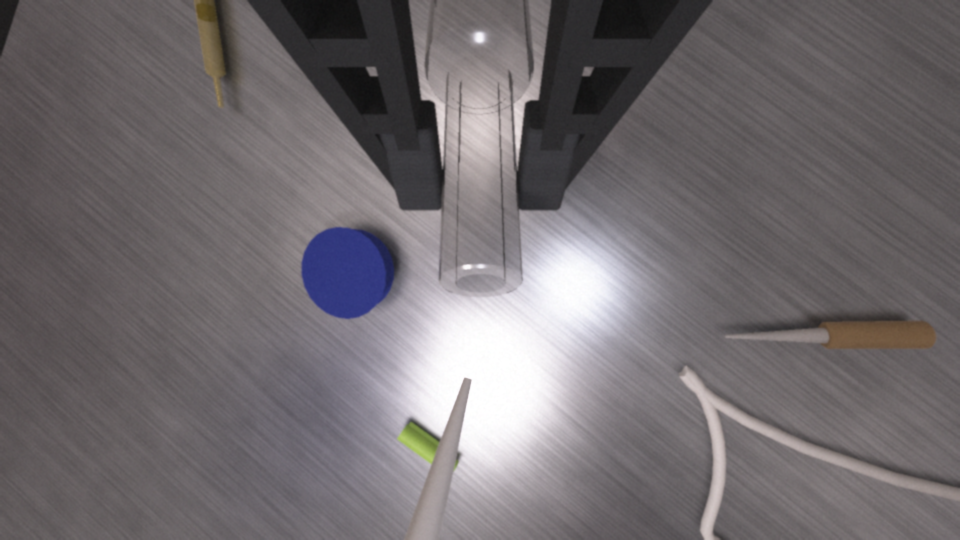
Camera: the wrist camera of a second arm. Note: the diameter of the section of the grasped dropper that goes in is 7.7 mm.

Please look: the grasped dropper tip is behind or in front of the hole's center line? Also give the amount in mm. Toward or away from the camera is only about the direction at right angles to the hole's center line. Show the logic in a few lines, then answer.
Tip at [468, 378], hole at [480, 283]
Gap along the axis ≈ 14.8 mm
Pushed straight in, it lands at [468, 290]
Its miss has a component of 6.7 px away from the viewer
Scale that way ≈ 2.13 px/mm
Offset = 6.7 / 2.13 = 3.1 mm
So: Behind, 3.1 mm

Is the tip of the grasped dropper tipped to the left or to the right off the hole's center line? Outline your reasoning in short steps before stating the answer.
Tip at [468, 378]
20 mm back along its center line: [427, 519]
If it were straight, that would be at [467, 525]
The difference has a component of 39.7 px to the left
At about 7.2 px/mm, that's 39.7 / 7.2 = 5.5 mm
Its rear end leans asin(5.5 / 20) = 16° that way, so its tip points to the right
So: Right

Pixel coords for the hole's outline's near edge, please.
[481, 274]

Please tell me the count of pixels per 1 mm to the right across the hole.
6.0

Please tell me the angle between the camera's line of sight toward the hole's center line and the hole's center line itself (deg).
68°

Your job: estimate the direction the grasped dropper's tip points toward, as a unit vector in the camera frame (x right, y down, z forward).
[0.27, -0.88, 0.39]

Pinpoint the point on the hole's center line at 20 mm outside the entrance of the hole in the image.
[481, 410]

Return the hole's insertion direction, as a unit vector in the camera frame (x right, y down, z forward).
[-0.01, -0.92, 0.40]
